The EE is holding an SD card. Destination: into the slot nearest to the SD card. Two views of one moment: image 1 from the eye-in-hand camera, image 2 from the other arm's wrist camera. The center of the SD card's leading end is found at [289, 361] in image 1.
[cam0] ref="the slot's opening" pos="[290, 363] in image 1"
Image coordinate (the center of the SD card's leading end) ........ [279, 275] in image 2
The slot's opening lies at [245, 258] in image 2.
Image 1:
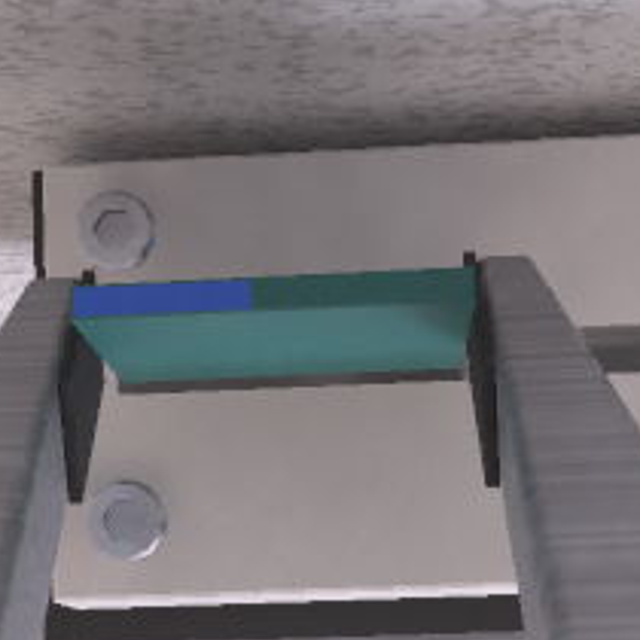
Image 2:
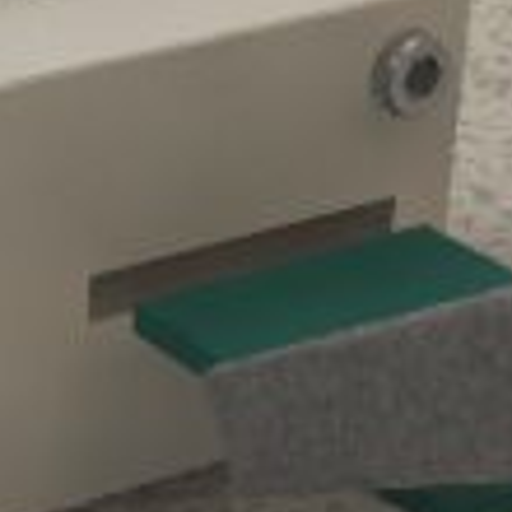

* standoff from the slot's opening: 3.9 mm
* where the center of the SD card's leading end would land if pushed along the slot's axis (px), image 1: [291, 367]
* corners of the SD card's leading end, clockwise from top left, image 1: [121, 353], [457, 338], [459, 368], [122, 383]
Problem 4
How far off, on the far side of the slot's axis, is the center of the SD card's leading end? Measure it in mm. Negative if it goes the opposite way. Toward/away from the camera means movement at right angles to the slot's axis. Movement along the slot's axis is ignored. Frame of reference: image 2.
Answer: -0.2
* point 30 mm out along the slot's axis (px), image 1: [273, 302]
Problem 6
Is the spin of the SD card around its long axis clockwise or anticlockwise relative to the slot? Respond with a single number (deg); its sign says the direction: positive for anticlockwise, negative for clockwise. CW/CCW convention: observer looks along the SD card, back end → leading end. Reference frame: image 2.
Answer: 0
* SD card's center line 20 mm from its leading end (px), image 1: [278, 321]
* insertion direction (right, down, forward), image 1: [0.12, 0.23, 0.97]
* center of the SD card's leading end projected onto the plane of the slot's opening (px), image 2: [245, 254]
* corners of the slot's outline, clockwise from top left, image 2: [89, 276], [396, 195], [391, 241], [88, 324]
